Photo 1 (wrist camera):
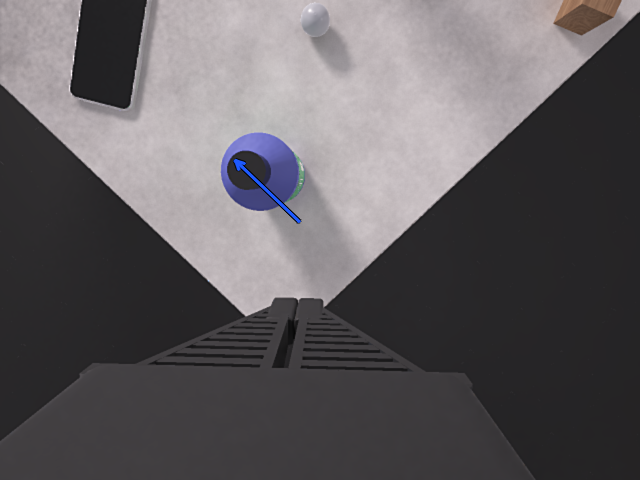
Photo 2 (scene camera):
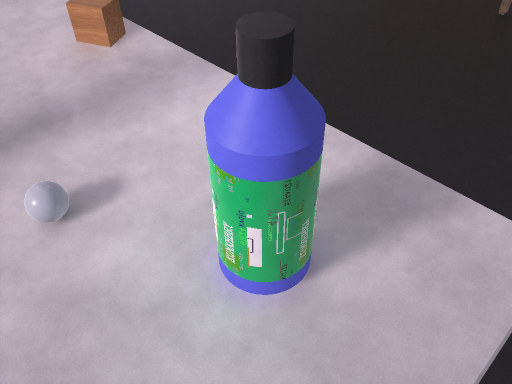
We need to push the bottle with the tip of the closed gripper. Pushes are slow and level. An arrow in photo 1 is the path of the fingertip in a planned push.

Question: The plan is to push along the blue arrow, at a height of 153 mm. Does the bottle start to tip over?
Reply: Yes.
